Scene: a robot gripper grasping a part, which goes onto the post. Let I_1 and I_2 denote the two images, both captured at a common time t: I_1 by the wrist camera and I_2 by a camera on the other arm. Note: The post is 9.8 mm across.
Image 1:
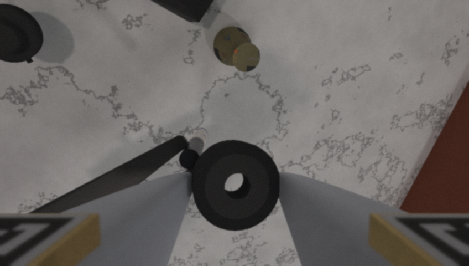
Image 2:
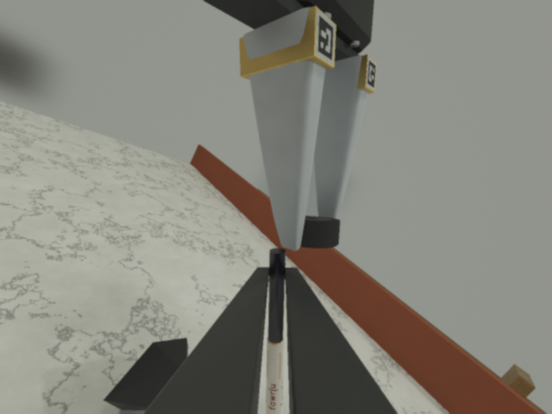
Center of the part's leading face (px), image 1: (231, 179)
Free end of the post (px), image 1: (189, 159)
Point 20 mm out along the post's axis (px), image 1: (185, 167)
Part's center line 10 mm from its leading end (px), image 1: (235, 183)
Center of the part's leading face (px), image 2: (308, 242)
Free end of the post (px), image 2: (277, 250)
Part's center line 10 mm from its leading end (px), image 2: (309, 226)
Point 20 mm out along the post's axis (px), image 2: (278, 217)
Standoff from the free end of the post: 2.8 mm
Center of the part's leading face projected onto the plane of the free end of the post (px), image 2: (308, 246)
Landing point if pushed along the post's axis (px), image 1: (231, 178)

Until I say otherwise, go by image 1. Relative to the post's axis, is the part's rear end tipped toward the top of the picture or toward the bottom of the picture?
Up

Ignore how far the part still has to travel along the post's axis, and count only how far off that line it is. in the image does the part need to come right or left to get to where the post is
left

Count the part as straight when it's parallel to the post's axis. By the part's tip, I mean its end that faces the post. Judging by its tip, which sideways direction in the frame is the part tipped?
Left

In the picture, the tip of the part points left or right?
left

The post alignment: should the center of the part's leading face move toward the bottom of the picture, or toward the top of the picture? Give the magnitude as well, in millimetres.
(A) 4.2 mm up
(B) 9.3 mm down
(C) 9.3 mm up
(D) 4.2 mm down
C

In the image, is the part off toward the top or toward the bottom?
Bottom

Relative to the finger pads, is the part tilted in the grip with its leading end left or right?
Left
